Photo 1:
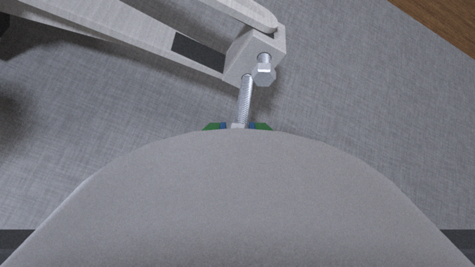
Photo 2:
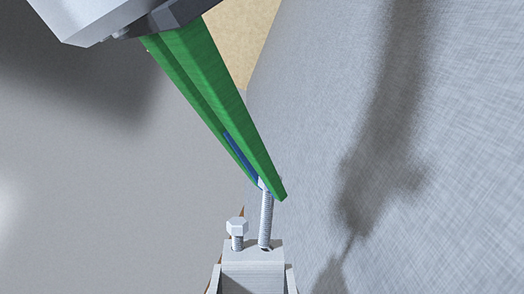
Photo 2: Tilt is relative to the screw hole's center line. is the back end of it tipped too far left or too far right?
right
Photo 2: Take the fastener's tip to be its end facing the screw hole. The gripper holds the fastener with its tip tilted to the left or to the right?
The tip is tilted to the left.
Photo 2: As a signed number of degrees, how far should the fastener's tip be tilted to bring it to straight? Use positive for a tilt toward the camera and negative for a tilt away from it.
+2°
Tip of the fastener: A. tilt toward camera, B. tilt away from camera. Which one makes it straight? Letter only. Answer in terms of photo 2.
A
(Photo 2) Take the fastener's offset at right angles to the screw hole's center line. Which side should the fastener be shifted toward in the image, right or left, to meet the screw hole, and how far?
Right, 1.9 mm
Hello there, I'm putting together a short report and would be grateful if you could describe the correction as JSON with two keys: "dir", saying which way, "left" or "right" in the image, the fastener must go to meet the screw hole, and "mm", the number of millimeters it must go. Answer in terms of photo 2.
{"dir": "right", "mm": 1.9}
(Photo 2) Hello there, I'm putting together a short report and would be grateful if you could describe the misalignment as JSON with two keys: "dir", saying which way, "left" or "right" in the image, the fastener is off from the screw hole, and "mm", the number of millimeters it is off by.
{"dir": "left", "mm": 1.9}
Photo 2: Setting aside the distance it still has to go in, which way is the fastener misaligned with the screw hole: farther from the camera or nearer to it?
Nearer
